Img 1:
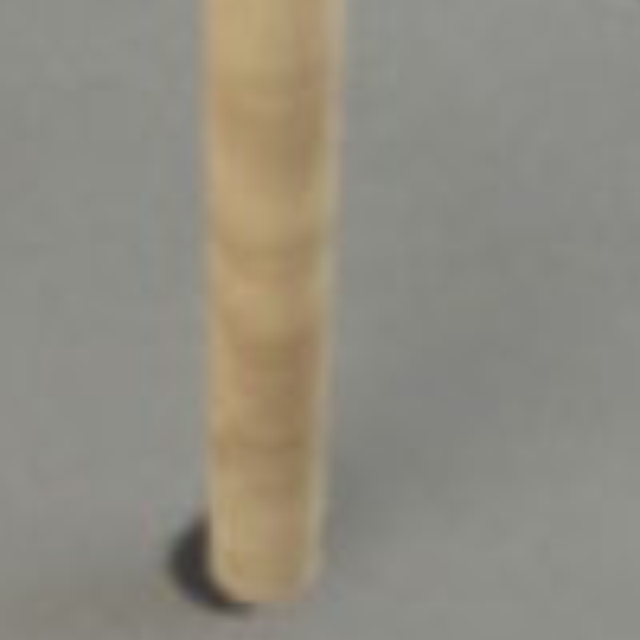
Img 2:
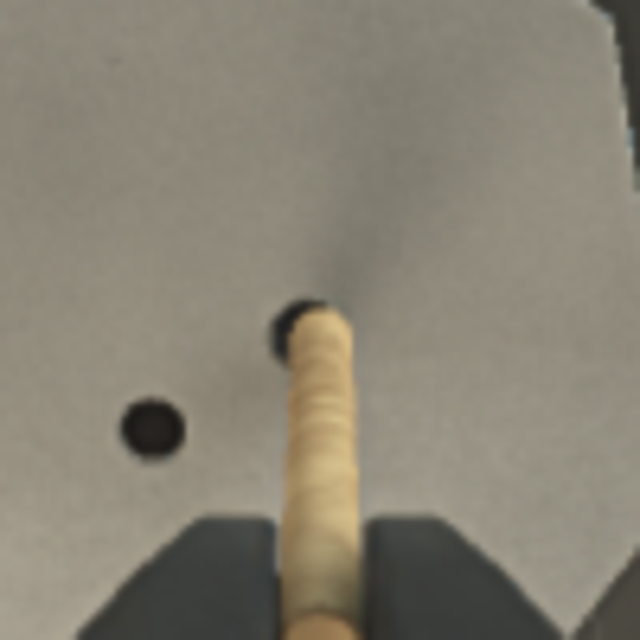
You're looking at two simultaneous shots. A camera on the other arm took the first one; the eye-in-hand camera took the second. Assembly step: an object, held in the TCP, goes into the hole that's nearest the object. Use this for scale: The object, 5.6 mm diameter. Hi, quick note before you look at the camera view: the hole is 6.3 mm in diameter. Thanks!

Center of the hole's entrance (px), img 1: x=233, y=553
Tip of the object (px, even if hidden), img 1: x=264, y=560
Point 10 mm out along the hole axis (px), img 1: x=238, y=447
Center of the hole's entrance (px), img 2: x=304, y=335
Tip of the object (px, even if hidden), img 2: x=322, y=336
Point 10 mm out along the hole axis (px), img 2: x=303, y=361
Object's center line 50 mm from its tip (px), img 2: x=320, y=537
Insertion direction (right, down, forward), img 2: [0.00, -0.31, 0.95]
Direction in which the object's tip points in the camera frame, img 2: [0.00, -0.37, 0.93]
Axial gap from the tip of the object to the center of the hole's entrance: 0.3 mm
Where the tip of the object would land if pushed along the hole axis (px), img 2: x=322, y=335
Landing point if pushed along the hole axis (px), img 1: x=264, y=563
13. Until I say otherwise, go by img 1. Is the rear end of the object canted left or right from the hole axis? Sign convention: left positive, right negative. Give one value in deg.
1
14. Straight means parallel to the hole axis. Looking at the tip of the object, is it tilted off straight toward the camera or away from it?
Away
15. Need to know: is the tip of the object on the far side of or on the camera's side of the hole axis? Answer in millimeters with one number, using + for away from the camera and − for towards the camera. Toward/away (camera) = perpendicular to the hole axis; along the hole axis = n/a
-0.5
